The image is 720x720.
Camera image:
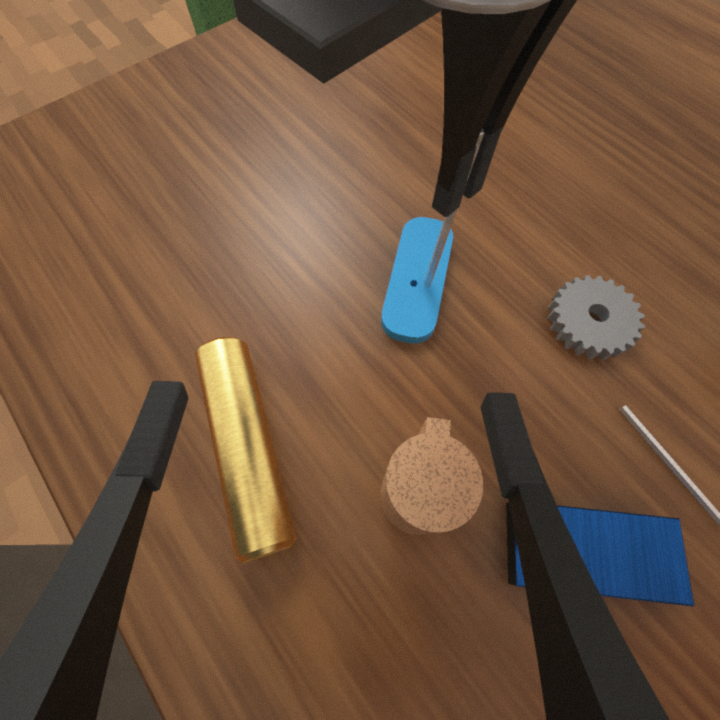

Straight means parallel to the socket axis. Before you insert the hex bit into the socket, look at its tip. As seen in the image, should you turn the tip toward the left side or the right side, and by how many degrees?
The right side, 3 degrees

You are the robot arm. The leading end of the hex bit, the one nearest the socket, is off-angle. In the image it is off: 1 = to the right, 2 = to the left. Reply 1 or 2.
2

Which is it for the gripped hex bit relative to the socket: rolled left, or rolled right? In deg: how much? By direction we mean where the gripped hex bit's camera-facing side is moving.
Unclear from this view: probably between 34 deg left and 2 deg right. A closer look or another angle would help.

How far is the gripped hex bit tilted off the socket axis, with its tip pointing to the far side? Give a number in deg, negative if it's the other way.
-3

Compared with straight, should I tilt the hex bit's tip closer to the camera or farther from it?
Farther from the camera.

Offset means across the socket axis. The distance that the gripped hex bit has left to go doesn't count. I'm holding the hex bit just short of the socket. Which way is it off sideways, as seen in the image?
Right.

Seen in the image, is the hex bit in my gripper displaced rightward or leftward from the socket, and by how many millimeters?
Rightward, 6.3 mm
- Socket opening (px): (413, 283)
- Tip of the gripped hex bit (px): (427, 285)
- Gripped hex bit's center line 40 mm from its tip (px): (446, 226)
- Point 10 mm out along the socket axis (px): (416, 271)
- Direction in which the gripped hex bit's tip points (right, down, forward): [-0.05, 0.42, 0.91]
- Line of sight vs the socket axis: 33 deg

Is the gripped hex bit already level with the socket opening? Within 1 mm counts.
Yes
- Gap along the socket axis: 0.8 mm
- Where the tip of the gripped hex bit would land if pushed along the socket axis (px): (426, 285)
